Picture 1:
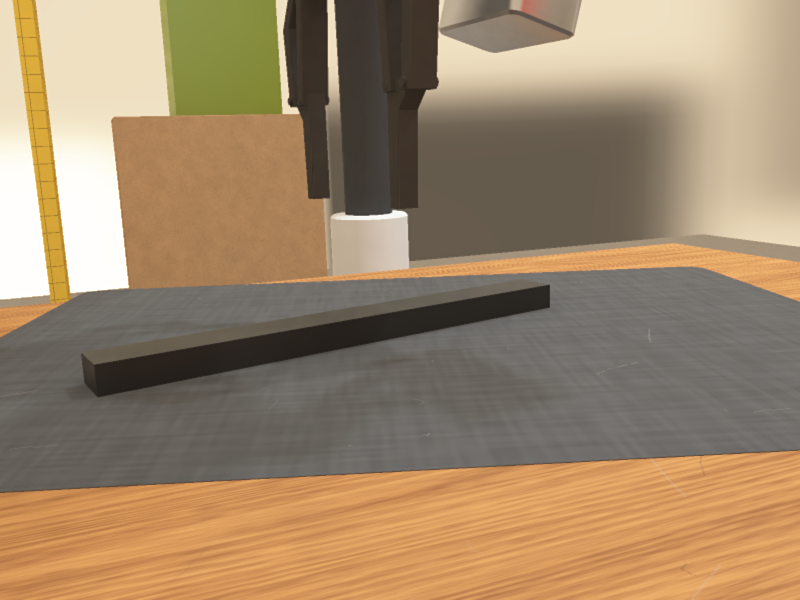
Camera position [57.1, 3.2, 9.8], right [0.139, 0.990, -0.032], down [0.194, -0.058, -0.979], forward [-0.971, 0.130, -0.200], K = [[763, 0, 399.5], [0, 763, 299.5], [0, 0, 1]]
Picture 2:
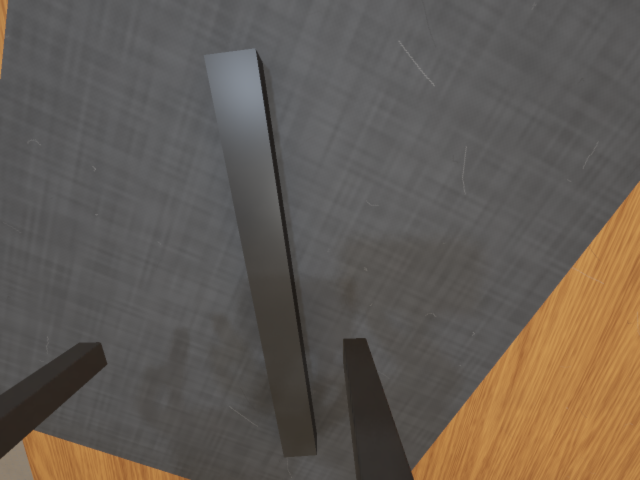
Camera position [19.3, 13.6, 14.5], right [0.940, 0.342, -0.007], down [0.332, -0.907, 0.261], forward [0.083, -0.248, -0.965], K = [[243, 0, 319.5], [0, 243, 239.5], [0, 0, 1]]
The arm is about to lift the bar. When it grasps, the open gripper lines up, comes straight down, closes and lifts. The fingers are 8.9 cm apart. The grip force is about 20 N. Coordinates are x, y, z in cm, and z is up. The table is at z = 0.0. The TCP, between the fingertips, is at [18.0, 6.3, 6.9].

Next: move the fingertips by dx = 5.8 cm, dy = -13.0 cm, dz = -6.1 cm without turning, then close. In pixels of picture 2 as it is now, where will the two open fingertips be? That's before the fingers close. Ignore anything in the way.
[229, 453] and [345, 452]

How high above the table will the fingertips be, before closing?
0.8 cm

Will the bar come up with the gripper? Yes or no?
No

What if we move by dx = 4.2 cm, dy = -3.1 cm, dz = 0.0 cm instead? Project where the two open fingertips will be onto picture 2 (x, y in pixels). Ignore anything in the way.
[197, 441] and [410, 439]

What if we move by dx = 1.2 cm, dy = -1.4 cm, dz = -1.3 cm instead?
[153, 365] and [355, 362]

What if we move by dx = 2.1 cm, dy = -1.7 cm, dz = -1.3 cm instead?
[172, 376] and [370, 373]

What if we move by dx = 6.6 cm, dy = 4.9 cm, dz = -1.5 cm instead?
[315, 278] and [537, 274]

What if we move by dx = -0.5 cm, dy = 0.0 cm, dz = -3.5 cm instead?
[152, 301] and [326, 298]
